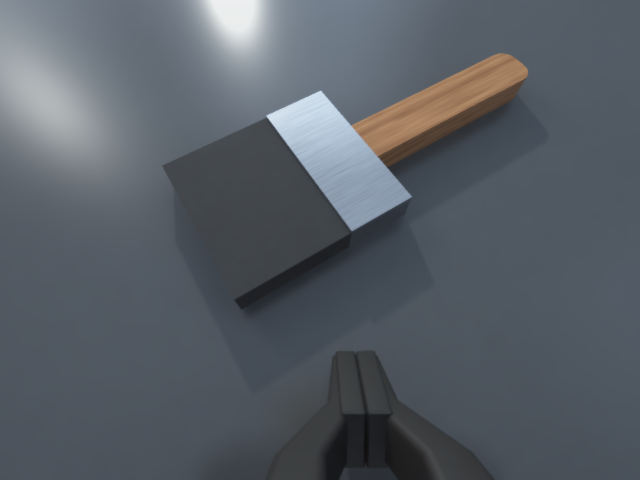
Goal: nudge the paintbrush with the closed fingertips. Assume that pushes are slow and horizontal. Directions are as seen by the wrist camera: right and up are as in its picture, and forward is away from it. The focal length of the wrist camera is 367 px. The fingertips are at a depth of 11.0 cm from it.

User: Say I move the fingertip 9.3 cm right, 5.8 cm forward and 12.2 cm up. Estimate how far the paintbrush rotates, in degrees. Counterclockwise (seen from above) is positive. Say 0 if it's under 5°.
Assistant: 0
